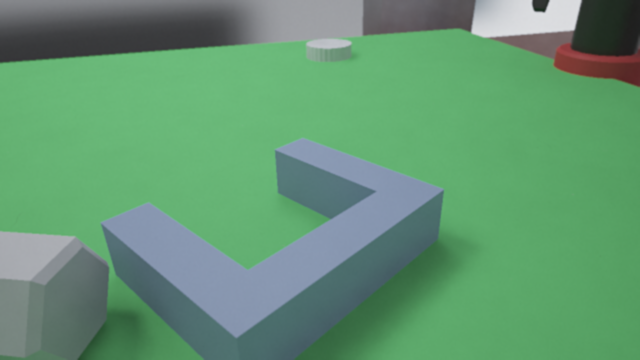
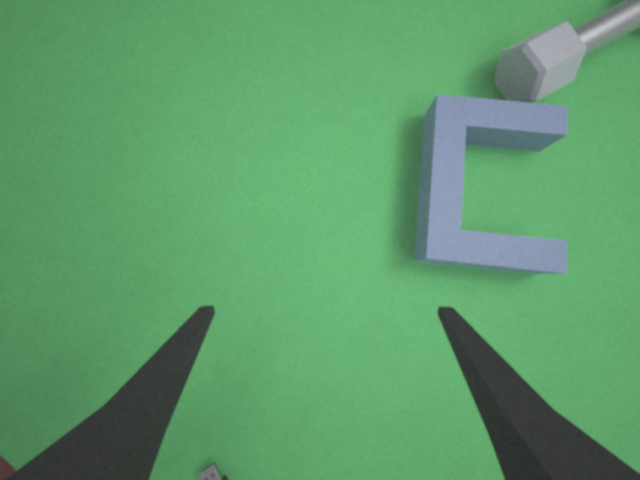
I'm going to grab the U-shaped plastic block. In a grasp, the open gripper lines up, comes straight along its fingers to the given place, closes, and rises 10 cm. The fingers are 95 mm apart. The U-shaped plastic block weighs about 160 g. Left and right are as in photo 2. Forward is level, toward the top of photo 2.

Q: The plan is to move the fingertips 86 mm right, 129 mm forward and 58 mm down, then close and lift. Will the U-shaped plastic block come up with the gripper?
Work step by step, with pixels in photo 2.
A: Open fingertips: [382, 104] and [525, 103]
Their height above the table: 50 mm
Way in: clear.
Between the pads: nothing. They close 24 mm short of it.
Answer: No.
